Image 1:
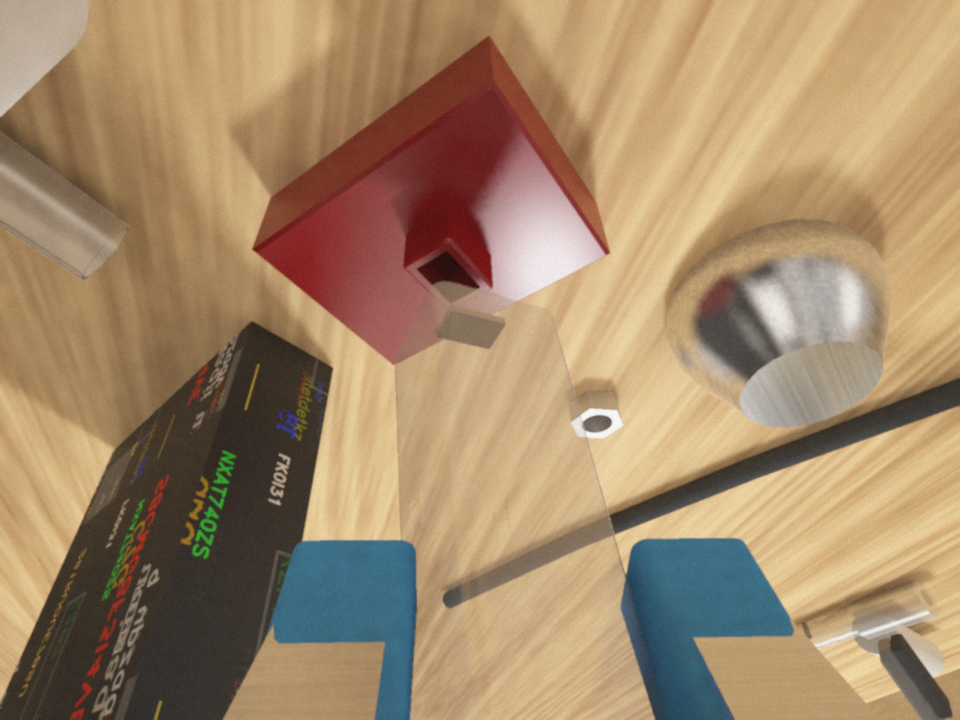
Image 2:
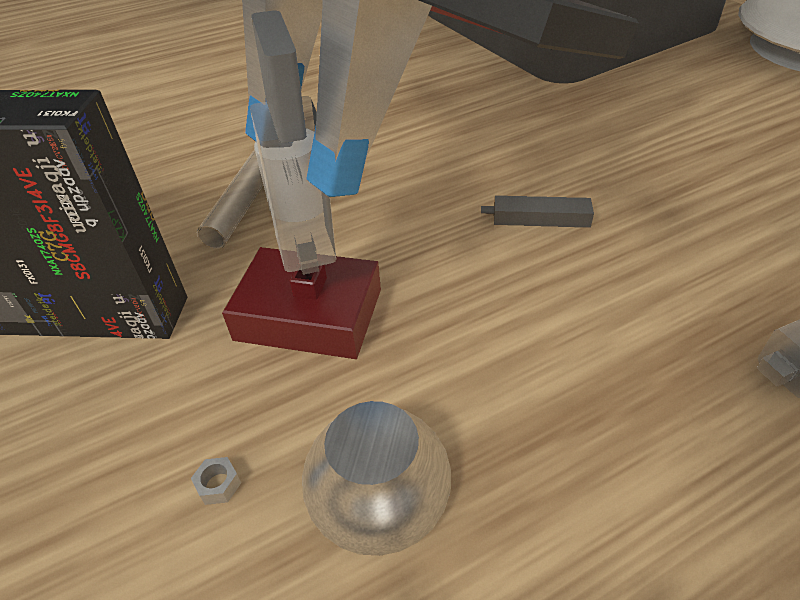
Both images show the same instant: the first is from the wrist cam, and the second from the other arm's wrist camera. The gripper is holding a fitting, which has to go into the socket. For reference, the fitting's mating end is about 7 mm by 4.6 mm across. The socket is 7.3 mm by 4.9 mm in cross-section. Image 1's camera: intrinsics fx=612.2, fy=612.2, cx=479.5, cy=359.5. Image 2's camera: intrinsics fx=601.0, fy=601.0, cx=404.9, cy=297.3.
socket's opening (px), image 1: [448, 278]
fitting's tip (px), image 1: [466, 300]
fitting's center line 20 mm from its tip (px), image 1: [486, 432]
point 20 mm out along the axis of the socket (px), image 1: [447, 401]
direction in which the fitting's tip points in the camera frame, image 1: [-0.12, -0.74, 0.66]
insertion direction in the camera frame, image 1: [-0.03, -0.74, 0.67]
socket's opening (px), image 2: [306, 270]
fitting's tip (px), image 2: [308, 264]
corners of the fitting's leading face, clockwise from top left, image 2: [297, 257], [313, 254], [319, 271], [303, 275]
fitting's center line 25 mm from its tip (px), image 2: [298, 196]
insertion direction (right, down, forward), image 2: [0.04, 0.70, 0.72]
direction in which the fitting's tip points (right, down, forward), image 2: [-0.02, 0.64, 0.77]
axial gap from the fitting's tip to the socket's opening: 3.9 mm
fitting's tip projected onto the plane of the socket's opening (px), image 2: [310, 274]
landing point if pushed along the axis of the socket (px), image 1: [466, 280]

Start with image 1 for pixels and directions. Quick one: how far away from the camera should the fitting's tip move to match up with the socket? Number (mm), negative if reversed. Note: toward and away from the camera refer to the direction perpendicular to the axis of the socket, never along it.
-0.3

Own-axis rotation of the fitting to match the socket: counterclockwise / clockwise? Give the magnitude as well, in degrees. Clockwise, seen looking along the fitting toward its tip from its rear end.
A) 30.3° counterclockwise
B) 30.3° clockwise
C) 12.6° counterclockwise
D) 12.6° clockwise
B

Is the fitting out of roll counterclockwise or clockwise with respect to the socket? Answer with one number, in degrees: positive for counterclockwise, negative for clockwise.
30.3

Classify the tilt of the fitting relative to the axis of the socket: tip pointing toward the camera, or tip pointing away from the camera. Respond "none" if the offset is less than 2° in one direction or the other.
none

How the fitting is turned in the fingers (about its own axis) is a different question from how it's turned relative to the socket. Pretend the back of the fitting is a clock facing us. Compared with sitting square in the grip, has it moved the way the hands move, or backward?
It has moved the way the hands move, 22.4°.

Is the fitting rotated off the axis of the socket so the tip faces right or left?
left

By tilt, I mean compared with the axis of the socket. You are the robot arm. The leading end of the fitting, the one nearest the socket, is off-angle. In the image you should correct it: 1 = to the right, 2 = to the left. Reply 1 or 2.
1
